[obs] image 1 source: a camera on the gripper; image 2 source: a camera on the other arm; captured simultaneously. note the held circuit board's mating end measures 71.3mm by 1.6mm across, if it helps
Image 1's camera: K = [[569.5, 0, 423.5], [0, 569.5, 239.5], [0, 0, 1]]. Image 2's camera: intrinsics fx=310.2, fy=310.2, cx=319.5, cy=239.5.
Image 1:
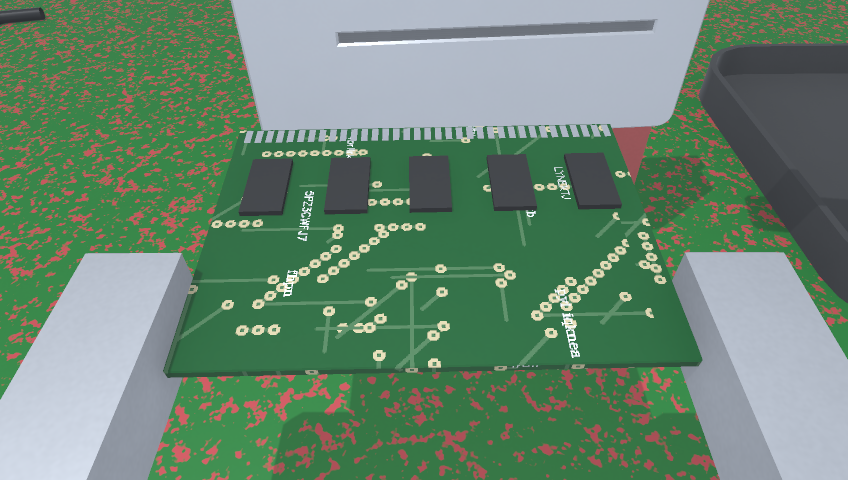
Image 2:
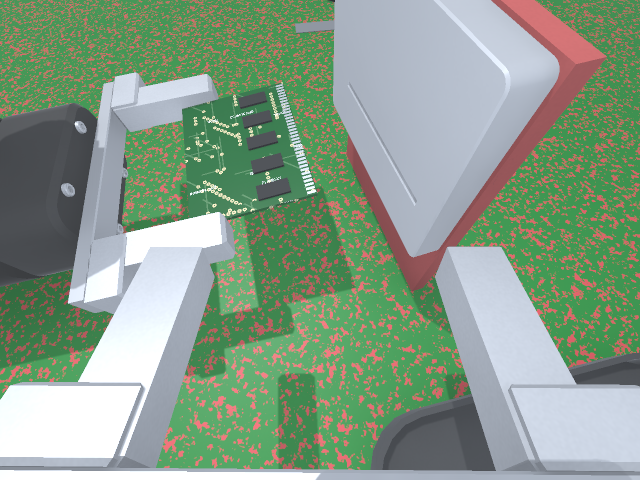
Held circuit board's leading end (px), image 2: (298, 132)
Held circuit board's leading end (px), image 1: (425, 130)
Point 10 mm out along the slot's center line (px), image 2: (354, 140)
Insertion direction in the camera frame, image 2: [0.95, -0.27, 0.12]
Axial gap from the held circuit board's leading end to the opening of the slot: 29.6 mm
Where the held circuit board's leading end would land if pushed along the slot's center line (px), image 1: (416, 61)
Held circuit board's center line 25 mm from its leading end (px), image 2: (244, 146)
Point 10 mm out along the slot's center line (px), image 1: (505, 52)
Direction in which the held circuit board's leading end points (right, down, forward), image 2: [0.96, -0.27, 0.02]
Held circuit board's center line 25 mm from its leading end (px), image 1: (428, 223)
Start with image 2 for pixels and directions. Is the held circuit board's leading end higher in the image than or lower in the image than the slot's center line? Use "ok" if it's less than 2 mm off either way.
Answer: Higher
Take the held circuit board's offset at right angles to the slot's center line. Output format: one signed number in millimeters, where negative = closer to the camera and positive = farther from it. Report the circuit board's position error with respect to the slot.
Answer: 17.5
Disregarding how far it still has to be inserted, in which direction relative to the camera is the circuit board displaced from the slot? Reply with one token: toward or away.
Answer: away
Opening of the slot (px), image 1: (498, 32)
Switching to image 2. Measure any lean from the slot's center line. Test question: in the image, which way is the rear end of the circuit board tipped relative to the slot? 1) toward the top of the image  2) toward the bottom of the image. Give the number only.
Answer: 2
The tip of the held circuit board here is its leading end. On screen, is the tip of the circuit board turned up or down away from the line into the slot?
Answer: up
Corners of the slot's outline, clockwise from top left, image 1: (341, 34), (652, 21), (649, 31), (342, 44)
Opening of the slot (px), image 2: (377, 135)
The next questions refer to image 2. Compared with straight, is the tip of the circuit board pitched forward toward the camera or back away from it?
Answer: The tip is pitched forward toward the camera.
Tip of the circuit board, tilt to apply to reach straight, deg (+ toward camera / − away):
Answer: -6°
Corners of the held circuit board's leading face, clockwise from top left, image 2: (283, 83), (316, 190), (317, 192), (283, 86)
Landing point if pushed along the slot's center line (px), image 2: (360, 117)
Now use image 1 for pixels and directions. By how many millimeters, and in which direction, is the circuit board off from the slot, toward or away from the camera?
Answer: 0.9 mm away from the camera
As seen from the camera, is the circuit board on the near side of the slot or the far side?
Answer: far
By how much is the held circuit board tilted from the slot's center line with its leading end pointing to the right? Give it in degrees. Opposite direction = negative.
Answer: 4
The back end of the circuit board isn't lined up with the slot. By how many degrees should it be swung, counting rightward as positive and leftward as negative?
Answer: +4°
